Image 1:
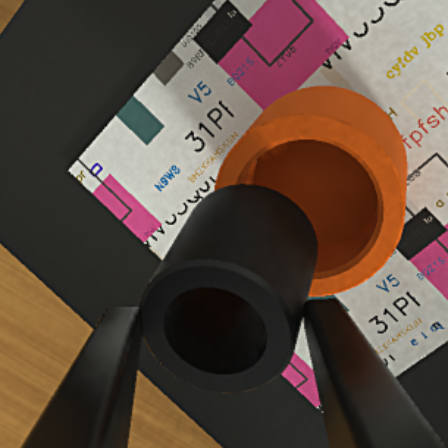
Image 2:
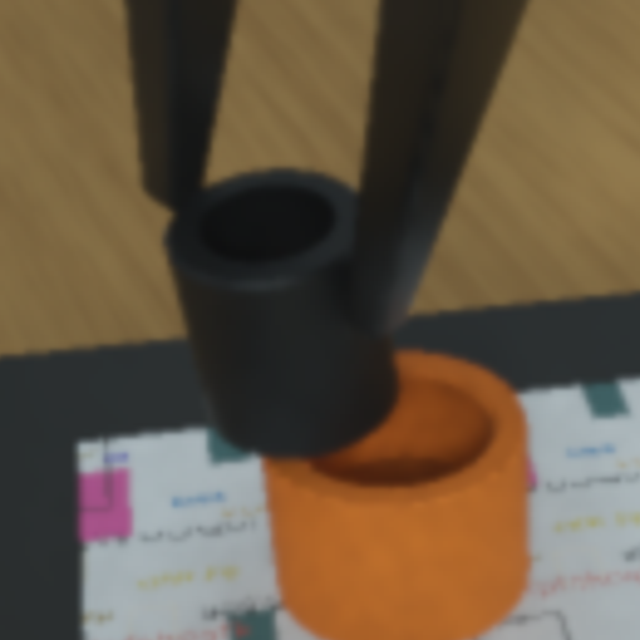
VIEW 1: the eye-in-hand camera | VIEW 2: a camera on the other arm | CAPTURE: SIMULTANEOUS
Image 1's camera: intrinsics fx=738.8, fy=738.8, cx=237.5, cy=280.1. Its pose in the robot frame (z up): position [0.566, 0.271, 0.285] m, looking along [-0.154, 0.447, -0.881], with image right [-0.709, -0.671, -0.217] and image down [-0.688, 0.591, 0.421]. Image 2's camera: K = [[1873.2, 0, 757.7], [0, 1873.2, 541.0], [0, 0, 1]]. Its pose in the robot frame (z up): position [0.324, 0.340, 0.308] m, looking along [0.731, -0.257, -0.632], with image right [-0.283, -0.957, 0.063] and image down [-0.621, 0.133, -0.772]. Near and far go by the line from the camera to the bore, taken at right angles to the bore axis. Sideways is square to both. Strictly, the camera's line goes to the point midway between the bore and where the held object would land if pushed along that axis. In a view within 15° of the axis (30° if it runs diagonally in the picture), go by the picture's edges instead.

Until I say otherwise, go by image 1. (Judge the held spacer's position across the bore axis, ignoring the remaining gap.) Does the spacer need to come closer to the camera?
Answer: Yes.

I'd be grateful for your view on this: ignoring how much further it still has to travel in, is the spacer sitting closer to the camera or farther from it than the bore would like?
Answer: farther
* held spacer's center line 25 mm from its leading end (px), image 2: (273, 250)
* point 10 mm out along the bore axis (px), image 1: (299, 228)
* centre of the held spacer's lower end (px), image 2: (304, 396)
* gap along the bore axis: 5 mm
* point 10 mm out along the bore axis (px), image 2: (389, 366)
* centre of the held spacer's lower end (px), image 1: (250, 246)

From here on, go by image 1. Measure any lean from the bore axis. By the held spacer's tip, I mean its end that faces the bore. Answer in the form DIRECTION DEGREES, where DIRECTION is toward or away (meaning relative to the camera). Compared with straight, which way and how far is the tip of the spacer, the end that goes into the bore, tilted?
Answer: toward 6

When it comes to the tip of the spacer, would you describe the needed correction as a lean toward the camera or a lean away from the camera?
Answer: Away
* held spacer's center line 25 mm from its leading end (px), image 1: (220, 317)
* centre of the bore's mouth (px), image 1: (306, 210)
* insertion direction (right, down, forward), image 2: [-0.06, 0.77, 0.63]
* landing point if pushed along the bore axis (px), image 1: (255, 237)
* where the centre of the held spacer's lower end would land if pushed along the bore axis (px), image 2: (307, 422)
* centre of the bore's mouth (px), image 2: (394, 424)
